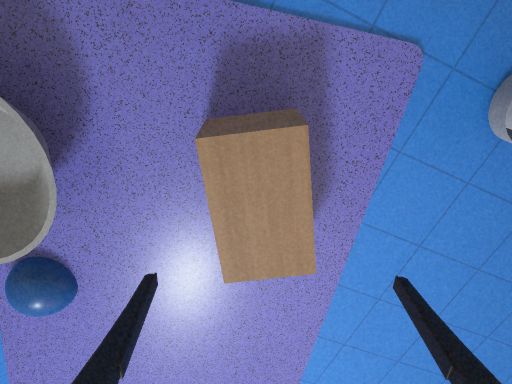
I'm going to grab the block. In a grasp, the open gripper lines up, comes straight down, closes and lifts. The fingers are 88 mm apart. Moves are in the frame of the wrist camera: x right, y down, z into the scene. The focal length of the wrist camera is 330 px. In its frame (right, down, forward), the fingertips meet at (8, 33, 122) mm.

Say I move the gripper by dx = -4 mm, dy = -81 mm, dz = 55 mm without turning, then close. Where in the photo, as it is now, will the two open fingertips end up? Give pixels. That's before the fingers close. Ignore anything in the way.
(181, 99) and (344, 104)

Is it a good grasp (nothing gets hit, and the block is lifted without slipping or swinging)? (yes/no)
no
